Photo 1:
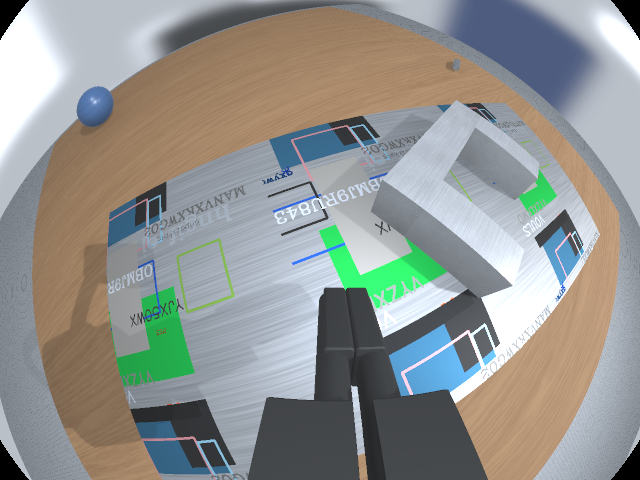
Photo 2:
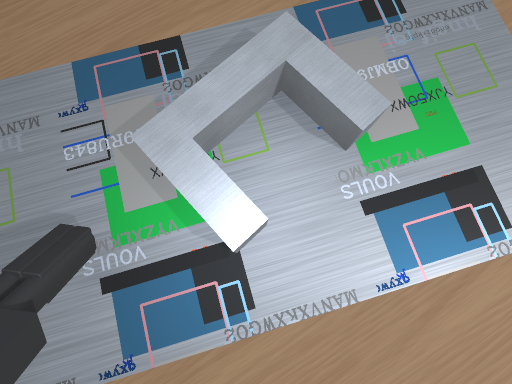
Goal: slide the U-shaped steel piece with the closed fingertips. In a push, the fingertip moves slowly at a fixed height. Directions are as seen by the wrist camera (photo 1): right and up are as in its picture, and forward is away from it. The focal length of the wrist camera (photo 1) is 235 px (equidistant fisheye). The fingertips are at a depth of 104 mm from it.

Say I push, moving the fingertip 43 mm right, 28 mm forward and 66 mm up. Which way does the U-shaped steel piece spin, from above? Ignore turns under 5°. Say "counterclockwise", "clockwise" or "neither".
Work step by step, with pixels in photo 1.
The push goes from [344, 305] to [408, 180].
In photo 1, it goes mostly up.
The center of mass is at [463, 172]. Projected to the push's height, it's at [468, 165].
The push's line passes left of the center of mass.
Pushing up, left of the center of mass, turns it clockwise.
Answer: clockwise

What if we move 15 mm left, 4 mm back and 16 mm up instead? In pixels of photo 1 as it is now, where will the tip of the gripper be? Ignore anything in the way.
[310, 271]

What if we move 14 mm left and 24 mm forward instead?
[314, 293]
